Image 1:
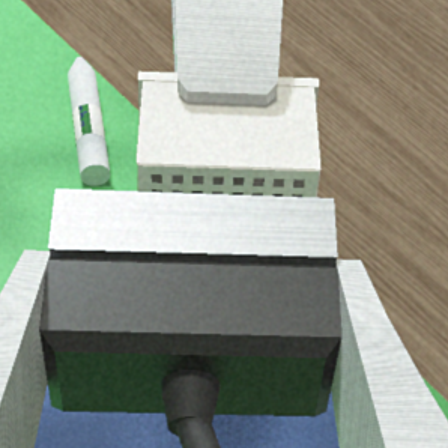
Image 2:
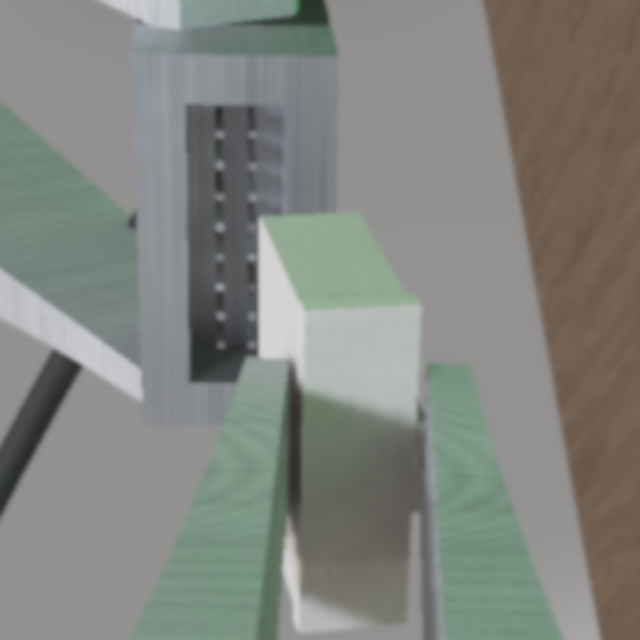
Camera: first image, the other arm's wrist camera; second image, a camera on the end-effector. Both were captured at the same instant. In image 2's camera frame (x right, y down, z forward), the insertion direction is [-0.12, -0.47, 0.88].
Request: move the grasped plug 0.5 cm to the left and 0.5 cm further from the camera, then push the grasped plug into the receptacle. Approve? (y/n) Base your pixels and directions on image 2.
No. That move goes the wrong way. Swing the grasped plug's back end 7 deg to the left, pivoting on its leading end. Move the grasped plug 0.5 cm to the left and 0.5 cm nearer to the camera. Then slide it straight in.

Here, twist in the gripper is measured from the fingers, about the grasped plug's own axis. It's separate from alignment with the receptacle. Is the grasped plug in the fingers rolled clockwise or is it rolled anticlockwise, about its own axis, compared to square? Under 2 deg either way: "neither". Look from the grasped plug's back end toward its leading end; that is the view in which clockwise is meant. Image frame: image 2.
neither

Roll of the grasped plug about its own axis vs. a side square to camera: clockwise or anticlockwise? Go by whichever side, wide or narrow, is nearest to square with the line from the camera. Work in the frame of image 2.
clockwise

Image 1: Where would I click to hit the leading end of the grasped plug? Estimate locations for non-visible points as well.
(227,188)

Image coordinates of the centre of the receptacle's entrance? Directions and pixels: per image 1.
(194,236)

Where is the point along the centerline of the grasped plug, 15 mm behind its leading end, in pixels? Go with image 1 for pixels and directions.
(227,124)

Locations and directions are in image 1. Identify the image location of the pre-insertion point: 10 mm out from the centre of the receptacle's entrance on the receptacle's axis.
(196,181)

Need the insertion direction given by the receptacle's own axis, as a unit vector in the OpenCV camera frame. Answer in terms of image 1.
[0.02, 0.81, -0.59]

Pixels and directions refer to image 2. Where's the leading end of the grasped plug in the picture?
(306,357)

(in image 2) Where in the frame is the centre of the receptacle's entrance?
(236,248)

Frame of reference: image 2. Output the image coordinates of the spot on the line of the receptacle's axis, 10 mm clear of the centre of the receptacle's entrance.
(239,291)

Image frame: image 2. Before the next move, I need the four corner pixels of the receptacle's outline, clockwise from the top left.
(185,104), (287,105), (284,382), (189,383)

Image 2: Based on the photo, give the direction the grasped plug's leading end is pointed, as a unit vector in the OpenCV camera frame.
[-0.25, -0.46, 0.85]

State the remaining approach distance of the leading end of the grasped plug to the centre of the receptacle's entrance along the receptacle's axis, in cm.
1.4 cm

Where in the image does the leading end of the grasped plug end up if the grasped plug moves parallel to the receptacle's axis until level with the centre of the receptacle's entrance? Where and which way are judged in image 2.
(298,295)

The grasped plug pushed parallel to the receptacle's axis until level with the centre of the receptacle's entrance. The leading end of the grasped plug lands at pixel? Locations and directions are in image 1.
(227,262)
